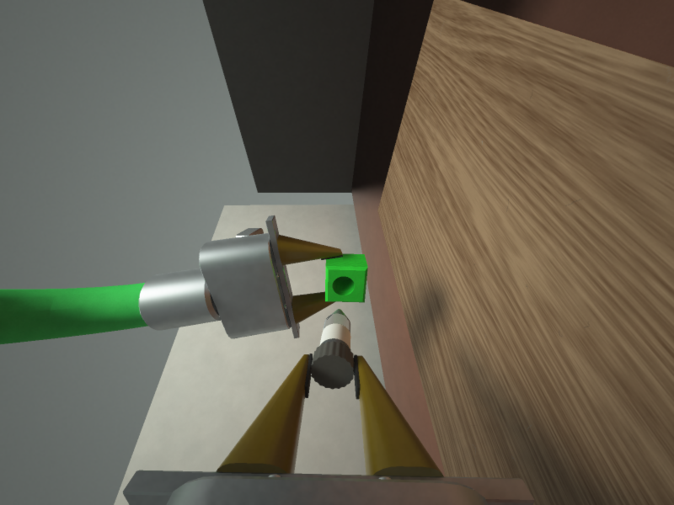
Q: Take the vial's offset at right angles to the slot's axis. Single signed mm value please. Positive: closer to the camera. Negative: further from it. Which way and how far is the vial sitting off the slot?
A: -7
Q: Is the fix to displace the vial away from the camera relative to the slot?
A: No
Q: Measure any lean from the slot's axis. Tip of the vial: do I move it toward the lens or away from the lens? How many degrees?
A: Toward the lens, 5.3°
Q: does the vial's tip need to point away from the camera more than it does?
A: no
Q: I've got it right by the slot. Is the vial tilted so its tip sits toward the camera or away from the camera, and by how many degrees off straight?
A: Tip away from the camera, 5.3°
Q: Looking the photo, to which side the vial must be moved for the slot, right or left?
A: Right
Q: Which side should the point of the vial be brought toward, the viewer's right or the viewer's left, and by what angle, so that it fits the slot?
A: The viewer's left, 3.8°
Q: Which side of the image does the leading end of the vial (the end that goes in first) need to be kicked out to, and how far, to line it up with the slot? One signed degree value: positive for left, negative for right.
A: 3.8°
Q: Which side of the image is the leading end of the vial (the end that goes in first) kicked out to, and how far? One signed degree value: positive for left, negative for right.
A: -3.8°
